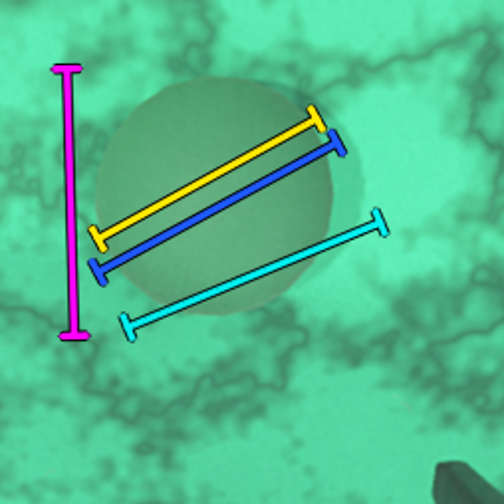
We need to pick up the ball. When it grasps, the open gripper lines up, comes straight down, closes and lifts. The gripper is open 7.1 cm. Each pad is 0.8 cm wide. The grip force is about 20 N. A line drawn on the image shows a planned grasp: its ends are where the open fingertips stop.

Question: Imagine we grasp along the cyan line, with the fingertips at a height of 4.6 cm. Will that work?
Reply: No
